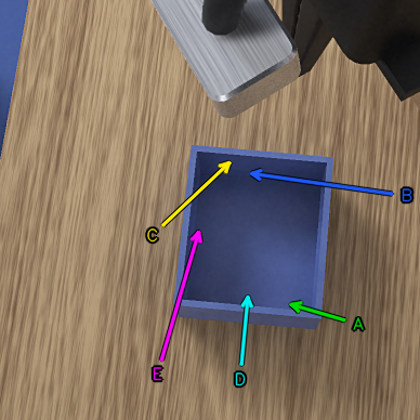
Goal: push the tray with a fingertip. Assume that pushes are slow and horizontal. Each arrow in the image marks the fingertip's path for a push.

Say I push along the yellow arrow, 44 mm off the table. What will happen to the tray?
It slides, and turns clockwise by about 25° (seen from above).
